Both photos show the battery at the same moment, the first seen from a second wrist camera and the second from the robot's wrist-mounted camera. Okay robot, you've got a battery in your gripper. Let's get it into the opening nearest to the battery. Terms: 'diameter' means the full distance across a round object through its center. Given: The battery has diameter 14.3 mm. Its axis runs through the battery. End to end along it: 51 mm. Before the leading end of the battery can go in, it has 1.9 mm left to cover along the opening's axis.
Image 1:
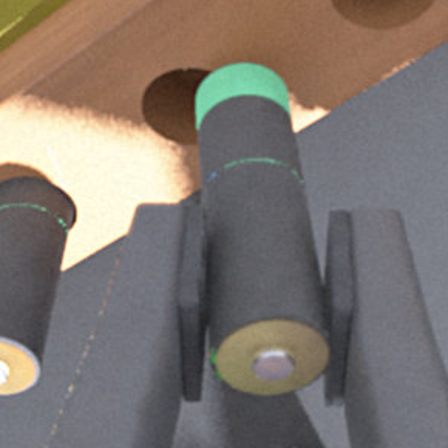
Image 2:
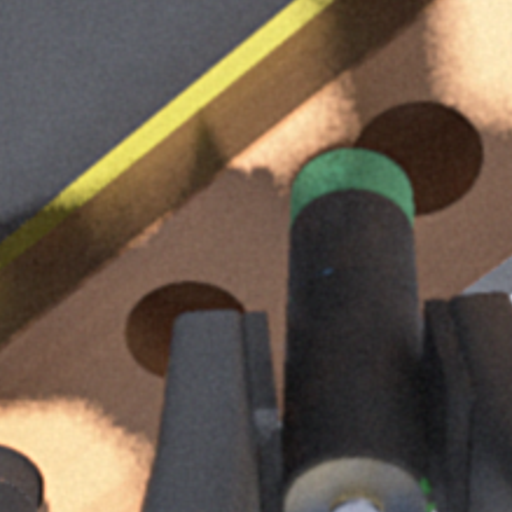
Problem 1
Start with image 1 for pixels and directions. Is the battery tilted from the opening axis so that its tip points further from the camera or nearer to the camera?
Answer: Further

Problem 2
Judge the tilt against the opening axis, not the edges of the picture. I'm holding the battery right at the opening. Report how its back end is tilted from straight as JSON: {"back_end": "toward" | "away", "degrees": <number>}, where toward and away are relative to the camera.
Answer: {"back_end": "toward", "degrees": 2.6}

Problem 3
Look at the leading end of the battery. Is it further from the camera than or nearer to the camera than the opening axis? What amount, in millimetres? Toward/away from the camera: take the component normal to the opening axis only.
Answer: 3.9 mm nearer

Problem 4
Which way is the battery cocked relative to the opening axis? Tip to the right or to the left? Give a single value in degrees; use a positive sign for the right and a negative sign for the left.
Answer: -4.9

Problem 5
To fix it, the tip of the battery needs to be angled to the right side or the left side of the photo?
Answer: It needs to be angled to the right side.
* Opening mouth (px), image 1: x=191, y=107
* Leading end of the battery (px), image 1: x=241, y=98
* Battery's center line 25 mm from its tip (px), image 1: x=254, y=209
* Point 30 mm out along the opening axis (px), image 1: x=178, y=248
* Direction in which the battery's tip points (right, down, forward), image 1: [-0.06, -0.58, 0.81]
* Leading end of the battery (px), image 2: x=350, y=196
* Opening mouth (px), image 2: x=417, y=160
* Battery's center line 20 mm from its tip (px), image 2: x=352, y=303
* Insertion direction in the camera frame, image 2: [-0.08, -0.53, 0.84]
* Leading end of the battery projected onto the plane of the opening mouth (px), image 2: x=349, y=188
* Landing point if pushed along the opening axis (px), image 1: x=242, y=91
